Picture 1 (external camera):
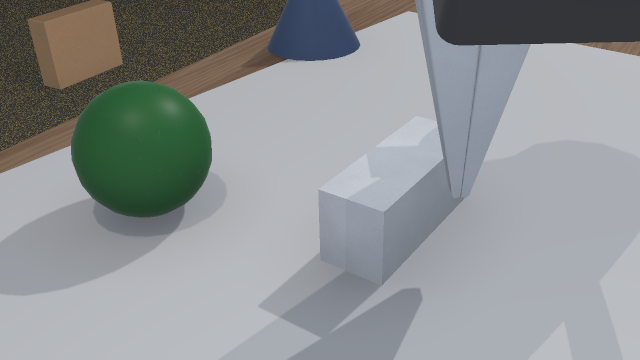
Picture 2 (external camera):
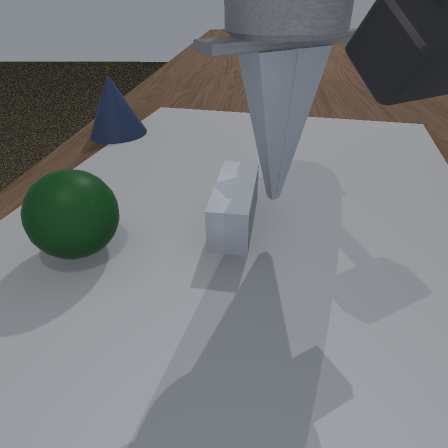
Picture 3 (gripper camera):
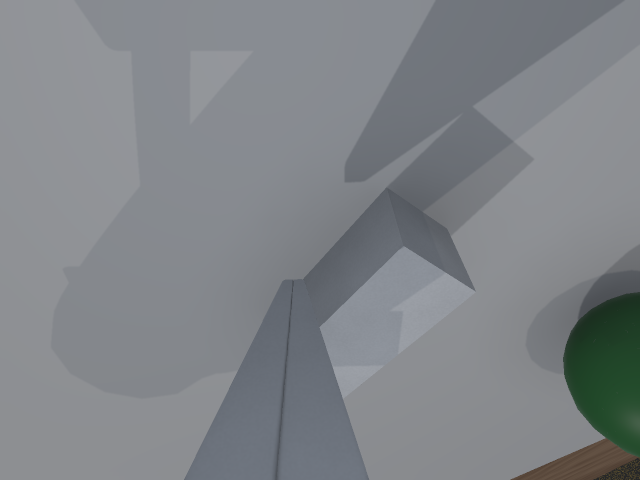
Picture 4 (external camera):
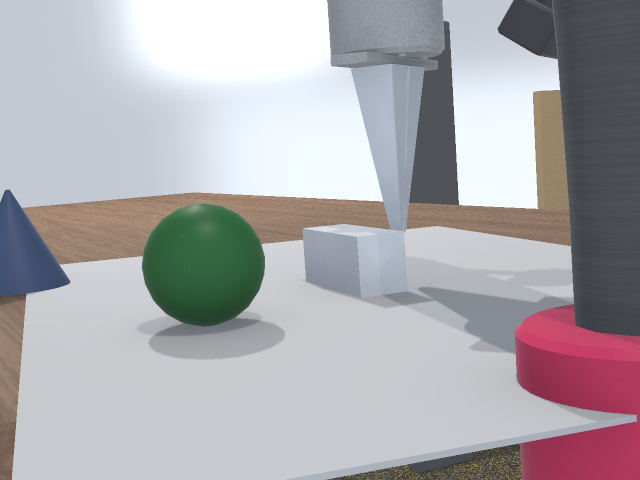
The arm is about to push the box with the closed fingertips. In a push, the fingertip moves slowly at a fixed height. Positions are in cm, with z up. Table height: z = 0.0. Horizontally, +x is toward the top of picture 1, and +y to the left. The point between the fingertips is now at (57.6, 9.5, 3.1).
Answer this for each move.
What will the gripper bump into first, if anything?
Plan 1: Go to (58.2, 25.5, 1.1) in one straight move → The box
